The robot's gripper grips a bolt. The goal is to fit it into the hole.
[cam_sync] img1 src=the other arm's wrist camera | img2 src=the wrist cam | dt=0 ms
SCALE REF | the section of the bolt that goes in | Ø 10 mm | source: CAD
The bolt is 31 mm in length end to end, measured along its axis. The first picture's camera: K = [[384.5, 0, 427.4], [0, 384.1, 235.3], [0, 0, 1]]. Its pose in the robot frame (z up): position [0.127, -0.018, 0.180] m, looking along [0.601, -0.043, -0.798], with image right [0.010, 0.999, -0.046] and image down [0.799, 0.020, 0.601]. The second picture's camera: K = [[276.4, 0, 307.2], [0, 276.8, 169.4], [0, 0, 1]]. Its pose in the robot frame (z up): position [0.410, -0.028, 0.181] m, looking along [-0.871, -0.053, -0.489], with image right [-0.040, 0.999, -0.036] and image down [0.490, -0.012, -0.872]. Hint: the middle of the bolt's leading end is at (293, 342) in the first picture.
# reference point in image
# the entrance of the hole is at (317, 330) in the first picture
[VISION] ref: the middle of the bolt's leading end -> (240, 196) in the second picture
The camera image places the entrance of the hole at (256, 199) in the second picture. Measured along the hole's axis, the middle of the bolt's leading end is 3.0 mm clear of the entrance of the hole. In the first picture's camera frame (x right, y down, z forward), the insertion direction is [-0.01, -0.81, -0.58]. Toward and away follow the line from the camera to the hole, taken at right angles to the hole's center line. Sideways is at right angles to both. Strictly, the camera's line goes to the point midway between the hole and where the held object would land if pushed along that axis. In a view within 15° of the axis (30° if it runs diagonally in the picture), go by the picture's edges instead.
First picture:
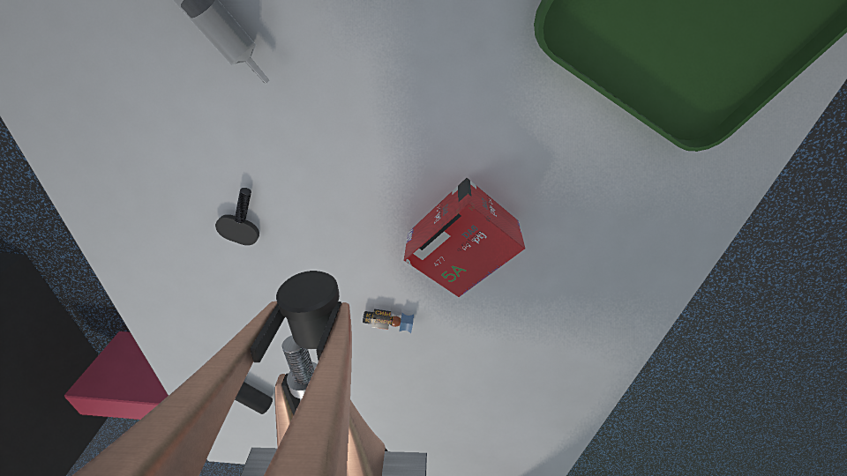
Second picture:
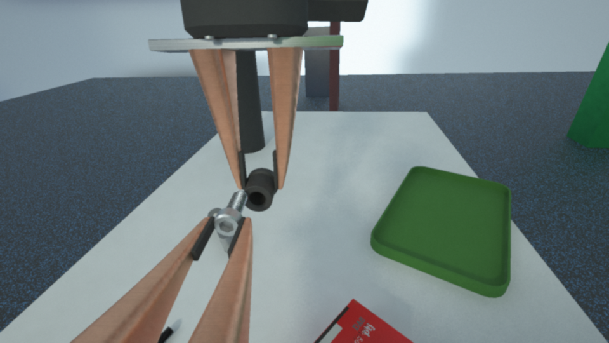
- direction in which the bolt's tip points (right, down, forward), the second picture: [0.04, -0.47, 0.88]
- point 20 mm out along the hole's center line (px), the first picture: (325, 359)
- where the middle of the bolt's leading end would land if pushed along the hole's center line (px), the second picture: (241, 193)
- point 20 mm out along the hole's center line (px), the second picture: (250, 218)
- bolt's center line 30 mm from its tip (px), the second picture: (226, 225)
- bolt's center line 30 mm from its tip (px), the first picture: (306, 383)
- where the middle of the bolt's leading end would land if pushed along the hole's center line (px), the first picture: (291, 338)
